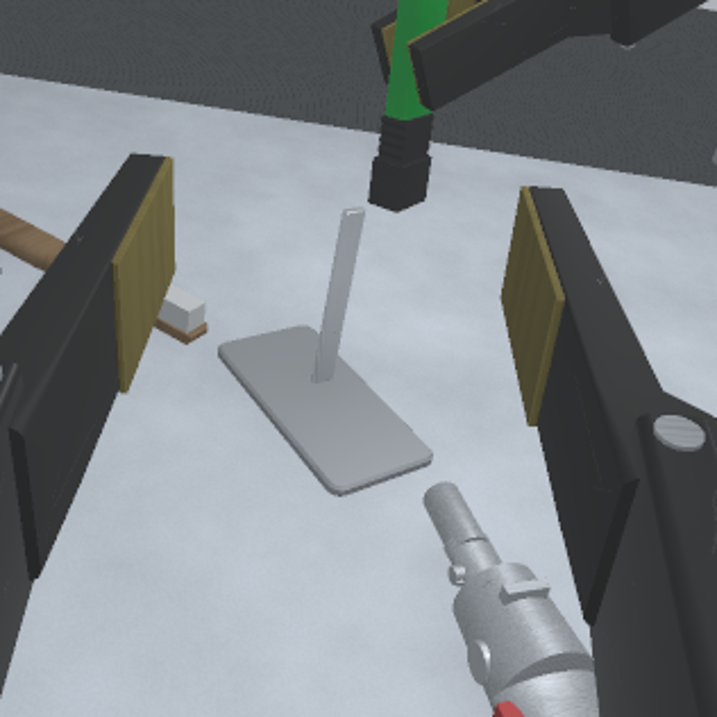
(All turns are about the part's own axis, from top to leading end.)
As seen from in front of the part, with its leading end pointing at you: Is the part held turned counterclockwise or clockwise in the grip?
Clockwise
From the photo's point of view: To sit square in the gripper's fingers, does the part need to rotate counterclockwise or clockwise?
Clockwise
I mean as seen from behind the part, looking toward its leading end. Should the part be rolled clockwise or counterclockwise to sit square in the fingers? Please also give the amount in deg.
Clockwise, 21 deg
